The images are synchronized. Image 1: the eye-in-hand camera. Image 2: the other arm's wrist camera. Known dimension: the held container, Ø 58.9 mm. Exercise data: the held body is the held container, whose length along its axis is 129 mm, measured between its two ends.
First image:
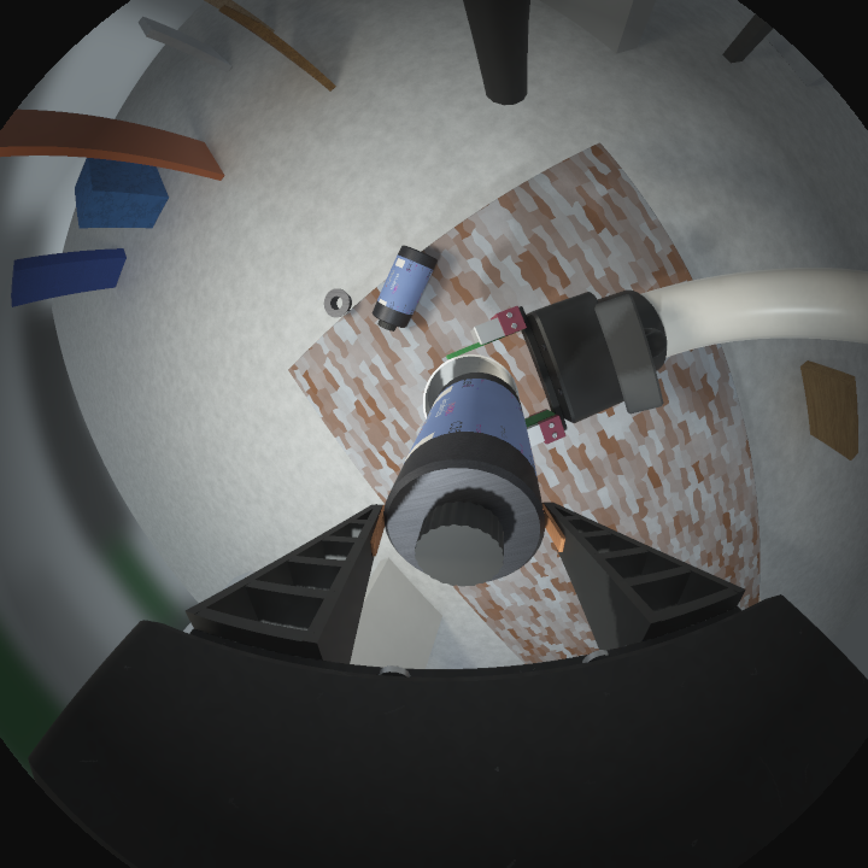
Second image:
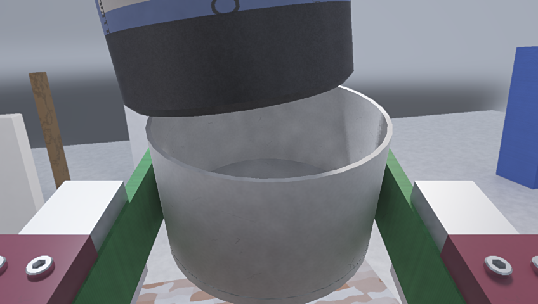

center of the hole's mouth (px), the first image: (471, 403)
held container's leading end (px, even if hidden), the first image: (477, 414)
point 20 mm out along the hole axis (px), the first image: (474, 407)
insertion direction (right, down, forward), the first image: [0.04, -0.23, 0.97]
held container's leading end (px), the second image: (241, 89)
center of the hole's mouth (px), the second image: (269, 112)
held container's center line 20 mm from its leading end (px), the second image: (228, 10)
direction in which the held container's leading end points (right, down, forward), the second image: [0.13, 0.93, 0.33]
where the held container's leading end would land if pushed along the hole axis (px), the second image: (242, 114)
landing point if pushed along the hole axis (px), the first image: (476, 412)

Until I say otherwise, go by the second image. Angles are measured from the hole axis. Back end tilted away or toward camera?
away

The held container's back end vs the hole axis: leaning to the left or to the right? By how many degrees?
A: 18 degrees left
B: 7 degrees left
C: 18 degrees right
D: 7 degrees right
B

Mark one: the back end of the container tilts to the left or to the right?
left

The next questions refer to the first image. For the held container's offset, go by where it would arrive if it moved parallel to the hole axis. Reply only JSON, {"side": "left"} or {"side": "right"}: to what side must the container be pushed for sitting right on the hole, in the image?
{"side": "left"}

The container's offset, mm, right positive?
3.7 mm

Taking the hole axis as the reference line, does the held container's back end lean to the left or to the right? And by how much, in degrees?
left, 7 degrees

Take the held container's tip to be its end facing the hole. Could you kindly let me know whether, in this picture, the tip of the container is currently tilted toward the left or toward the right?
The tip is tilted toward the right.
